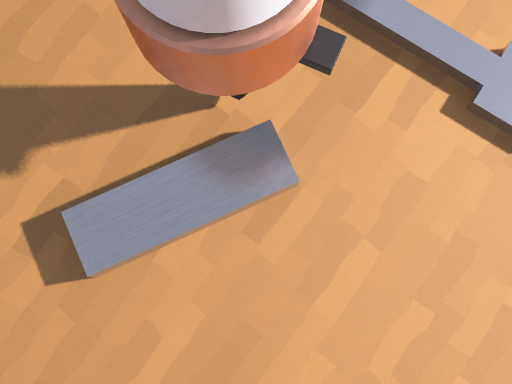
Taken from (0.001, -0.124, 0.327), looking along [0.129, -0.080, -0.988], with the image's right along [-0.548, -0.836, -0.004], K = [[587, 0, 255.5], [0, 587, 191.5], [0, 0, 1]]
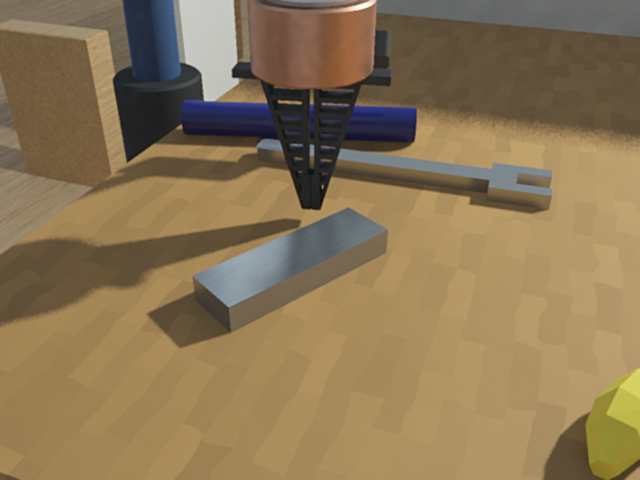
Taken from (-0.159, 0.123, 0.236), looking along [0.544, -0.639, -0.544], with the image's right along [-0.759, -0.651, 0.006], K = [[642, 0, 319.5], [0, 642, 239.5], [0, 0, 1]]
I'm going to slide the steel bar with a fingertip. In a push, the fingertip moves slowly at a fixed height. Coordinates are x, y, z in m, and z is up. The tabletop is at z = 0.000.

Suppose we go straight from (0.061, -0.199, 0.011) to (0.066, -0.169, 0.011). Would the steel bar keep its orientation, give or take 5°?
Yes.
